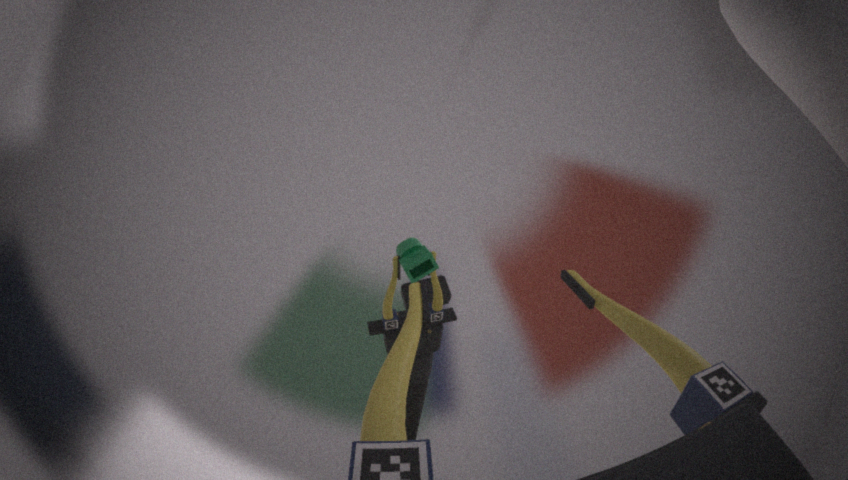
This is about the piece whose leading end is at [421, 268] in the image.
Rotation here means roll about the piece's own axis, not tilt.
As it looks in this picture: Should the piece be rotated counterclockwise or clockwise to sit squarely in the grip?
clockwise
